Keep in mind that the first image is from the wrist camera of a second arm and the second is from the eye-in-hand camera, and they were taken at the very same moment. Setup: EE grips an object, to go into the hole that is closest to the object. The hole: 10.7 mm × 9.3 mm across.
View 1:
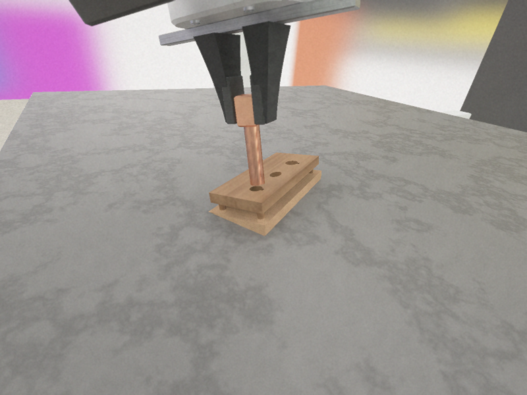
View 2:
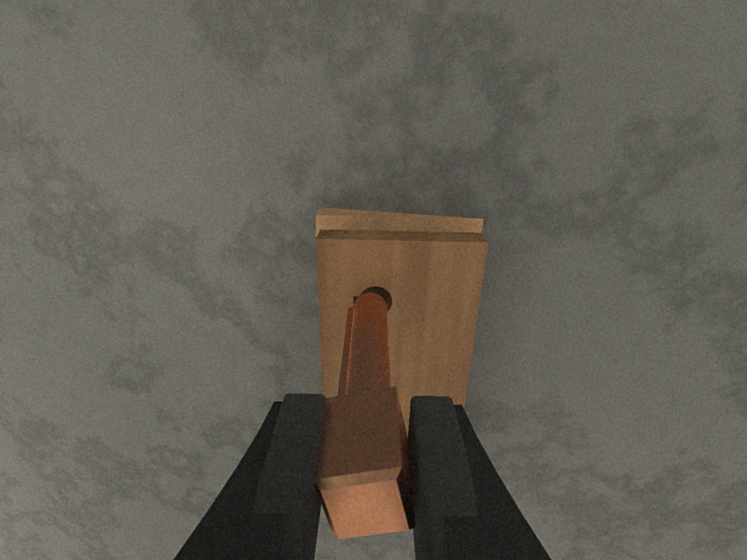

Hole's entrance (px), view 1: (255,188)
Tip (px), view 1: (256,183)
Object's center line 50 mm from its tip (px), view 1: (248,108)
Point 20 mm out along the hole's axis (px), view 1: (253,161)
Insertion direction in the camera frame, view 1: [0.09, 0.90, 0.43]
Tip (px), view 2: (370,307)
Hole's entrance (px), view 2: (375,301)
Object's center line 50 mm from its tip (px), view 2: (367,463)
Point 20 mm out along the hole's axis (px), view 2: (375,342)
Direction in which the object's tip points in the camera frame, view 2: [0.00, -0.42, 0.91]
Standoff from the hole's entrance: 4.4 mm
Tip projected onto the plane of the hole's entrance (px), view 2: (370,299)
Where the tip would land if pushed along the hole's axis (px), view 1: (257,189)
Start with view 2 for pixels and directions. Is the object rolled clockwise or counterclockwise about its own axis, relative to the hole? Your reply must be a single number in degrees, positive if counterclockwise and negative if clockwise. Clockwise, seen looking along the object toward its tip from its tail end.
13
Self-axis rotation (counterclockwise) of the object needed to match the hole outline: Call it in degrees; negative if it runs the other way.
-13
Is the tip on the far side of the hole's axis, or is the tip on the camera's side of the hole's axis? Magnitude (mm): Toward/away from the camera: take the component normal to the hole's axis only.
Camera's side, 0.5 mm
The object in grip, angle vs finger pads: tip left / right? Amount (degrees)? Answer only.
0 degrees
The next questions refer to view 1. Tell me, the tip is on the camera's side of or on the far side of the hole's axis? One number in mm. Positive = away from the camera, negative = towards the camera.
-1.2
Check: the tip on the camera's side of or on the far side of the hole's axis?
Camera's side
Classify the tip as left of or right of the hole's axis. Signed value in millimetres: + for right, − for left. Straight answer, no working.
0.8
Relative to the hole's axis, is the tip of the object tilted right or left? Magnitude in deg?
0 degrees
